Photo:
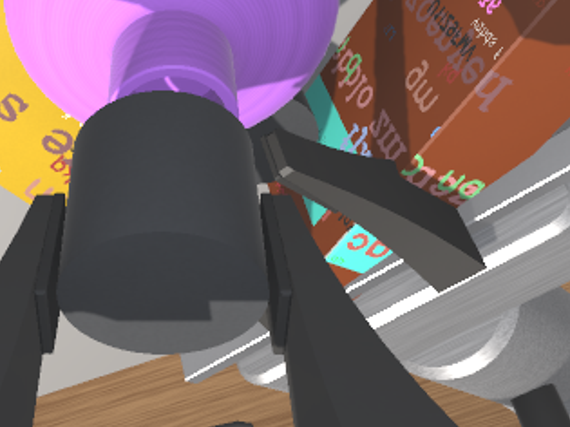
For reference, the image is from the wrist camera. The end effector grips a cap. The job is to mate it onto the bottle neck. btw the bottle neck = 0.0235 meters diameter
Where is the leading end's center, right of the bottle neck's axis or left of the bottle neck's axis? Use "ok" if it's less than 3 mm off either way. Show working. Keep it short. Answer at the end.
Leading end at (162, 158), bottle neck at (172, 121)
Gap along the axis ≈ 13.5 mm
Pushed straight on, it lands at (162, 106)
Its miss has a component of 9.9 px left
Scale that way ≈ 5.7 px/mm
Offset = 9.9 / 5.7 = 1.7 mm
So: ok
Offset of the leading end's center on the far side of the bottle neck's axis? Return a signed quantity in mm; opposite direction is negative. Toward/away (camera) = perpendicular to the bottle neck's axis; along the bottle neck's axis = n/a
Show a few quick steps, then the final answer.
Leading end at (162, 158), bottle neck at (172, 121)
Gap along the axis ≈ 13.5 mm
Pushed straight on, it lands at (162, 106)
Its miss has a component of 14.7 px towards the camera
Scale that way ≈ 4.45 px/mm
Offset = 14.7 / 4.45 = 3.3 mm
So: -3.3
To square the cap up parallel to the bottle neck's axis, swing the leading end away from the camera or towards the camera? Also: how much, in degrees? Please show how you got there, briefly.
Leading end at (162, 158)
20 mm back along its center line: (162, 257)
If it were straight, that would be at (163, 253)
The difference has a component of 4.4 px away from the camera
At about 4.57 px/mm, that's 4.4 / 4.57 = 1.0 mm
Its back end leans asin(1.0 / 20) = 3° that way, so its leading end points towards the camera
So: away, 3°
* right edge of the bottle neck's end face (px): (236, 120)
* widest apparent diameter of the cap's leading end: 180 px
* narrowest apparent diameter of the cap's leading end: 127 px
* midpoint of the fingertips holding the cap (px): (162, 221)
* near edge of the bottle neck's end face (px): (172, 68)
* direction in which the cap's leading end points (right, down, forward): [0.01, -0.72, 0.69]
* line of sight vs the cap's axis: 45°
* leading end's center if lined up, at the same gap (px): (173, 173)
